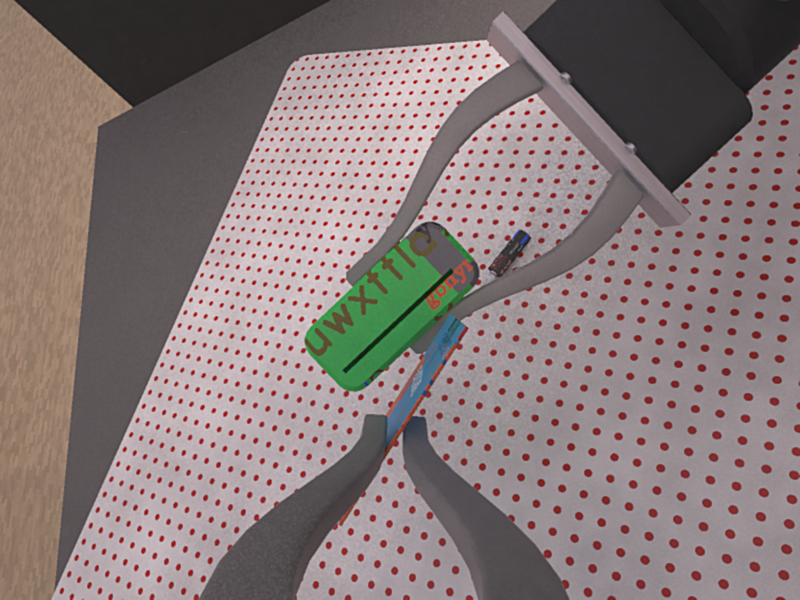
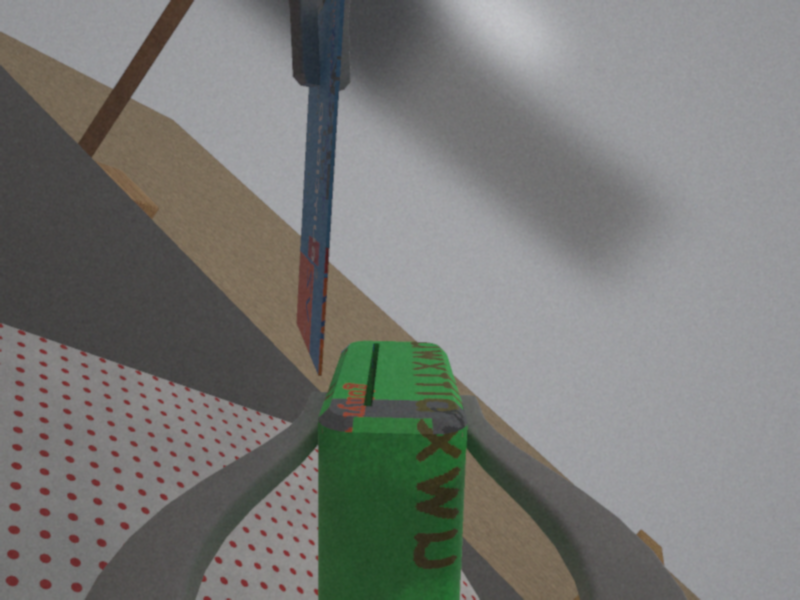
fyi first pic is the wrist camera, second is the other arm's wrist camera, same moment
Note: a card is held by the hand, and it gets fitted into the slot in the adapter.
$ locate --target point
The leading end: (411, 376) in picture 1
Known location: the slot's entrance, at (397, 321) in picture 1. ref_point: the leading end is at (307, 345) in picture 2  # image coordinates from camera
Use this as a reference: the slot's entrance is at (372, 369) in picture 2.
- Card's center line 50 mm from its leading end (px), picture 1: (407, 400)
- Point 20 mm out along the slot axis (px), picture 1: (397, 326)
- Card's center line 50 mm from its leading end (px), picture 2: (317, 153)
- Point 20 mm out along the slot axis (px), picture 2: (374, 290)
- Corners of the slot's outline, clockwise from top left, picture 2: (373, 343), (379, 343), (372, 405), (363, 405)
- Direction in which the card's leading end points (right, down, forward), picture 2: [-0.08, 0.98, 0.17]
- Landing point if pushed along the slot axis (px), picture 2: (307, 357)
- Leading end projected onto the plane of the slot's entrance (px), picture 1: (411, 375)
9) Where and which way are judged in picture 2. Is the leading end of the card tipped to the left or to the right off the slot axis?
Left
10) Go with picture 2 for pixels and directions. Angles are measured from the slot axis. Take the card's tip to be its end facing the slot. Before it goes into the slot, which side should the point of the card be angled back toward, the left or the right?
It should be angled back toward the right.
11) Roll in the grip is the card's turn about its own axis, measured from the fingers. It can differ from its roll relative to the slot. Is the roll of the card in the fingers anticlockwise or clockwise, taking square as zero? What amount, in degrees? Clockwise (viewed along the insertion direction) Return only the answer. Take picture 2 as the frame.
Clockwise, 30 degrees
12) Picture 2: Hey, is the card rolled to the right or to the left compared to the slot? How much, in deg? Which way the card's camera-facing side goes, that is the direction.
Right, 14 degrees
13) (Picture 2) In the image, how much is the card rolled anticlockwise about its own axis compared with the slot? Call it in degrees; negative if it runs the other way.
14
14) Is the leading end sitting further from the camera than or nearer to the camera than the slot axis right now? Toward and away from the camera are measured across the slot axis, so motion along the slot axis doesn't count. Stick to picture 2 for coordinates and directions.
Further
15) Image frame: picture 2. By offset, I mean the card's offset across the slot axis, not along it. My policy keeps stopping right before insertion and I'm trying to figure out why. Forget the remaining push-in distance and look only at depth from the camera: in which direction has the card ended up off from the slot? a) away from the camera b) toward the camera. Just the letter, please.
a
